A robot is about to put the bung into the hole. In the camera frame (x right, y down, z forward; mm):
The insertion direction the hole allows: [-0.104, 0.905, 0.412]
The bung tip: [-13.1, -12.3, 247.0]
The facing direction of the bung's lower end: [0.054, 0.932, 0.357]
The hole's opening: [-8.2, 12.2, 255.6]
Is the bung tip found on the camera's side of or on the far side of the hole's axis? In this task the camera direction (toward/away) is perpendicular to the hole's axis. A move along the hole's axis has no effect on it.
Far side

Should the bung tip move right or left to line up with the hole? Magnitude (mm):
7.6 mm right

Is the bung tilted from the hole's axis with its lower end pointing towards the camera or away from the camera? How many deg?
3.5° towards

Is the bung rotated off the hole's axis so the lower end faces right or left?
Right
